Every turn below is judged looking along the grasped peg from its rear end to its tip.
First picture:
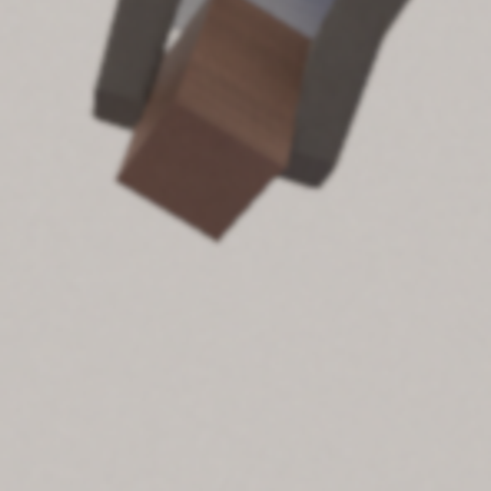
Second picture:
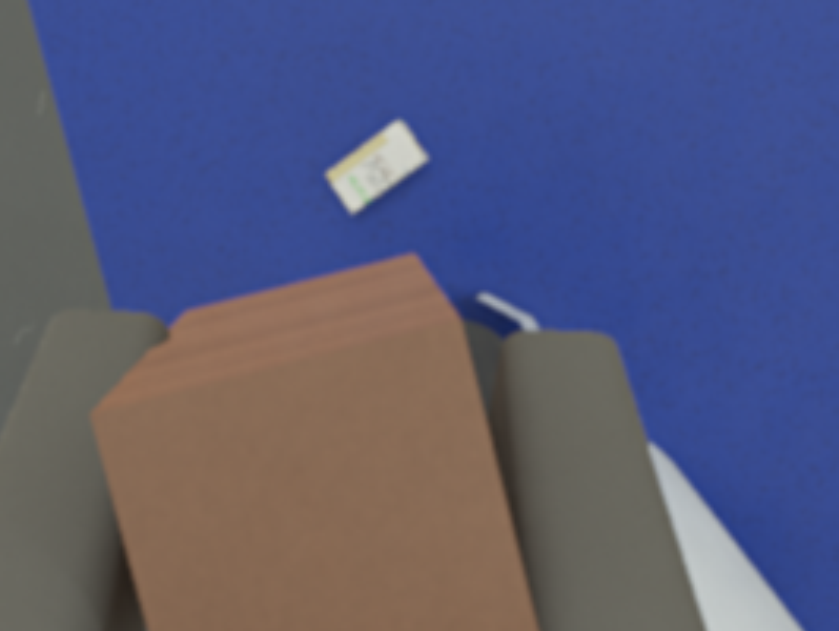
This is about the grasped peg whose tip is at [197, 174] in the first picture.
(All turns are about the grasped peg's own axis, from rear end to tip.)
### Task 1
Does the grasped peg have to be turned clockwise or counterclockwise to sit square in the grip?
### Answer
clockwise

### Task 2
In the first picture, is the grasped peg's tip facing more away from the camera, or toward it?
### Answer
toward
